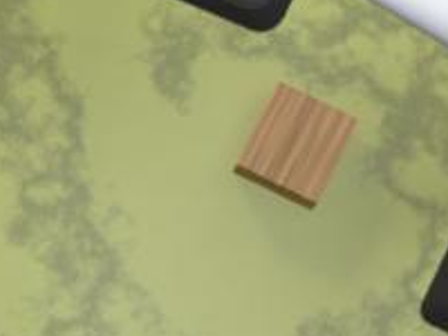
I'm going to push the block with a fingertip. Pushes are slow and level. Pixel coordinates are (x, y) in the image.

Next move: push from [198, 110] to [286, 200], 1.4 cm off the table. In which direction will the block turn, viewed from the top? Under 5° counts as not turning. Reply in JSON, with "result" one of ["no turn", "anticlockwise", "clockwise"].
{"result": "anticlockwise"}
